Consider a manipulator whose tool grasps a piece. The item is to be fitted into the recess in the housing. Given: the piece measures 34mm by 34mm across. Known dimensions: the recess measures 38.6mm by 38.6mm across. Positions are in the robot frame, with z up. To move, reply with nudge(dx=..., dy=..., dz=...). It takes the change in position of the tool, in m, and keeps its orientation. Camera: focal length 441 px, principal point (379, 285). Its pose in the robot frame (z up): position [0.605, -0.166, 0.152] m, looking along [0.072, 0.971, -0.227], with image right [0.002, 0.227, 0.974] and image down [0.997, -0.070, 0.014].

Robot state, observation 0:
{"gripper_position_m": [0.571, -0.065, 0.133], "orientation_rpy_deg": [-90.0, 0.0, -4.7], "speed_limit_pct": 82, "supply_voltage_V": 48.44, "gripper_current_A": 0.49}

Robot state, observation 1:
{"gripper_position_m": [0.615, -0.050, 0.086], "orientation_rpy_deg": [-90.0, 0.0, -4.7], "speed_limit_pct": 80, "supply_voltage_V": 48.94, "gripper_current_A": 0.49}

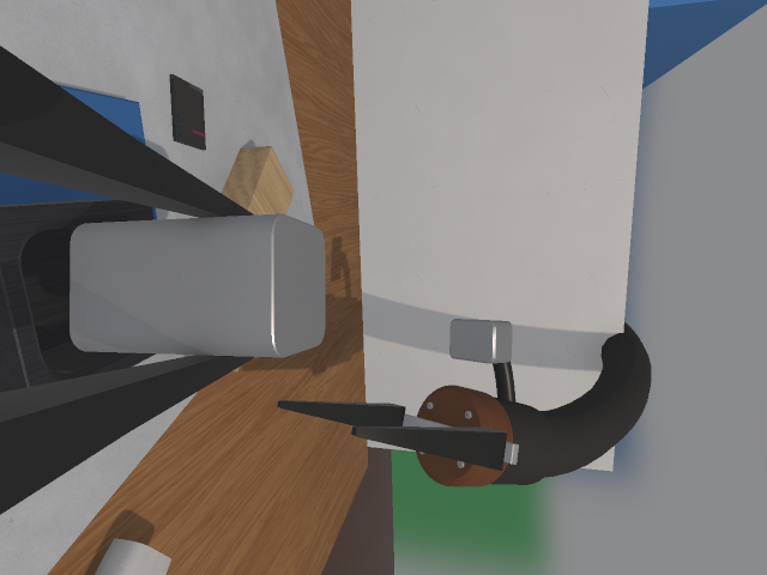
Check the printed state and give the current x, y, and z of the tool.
[0.615, -0.050, 0.086]
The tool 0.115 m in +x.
nudge(dx=0.115, dy=0.000, dz=0.000)
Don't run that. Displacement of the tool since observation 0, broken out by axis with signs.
[0.044, 0.015, -0.047]
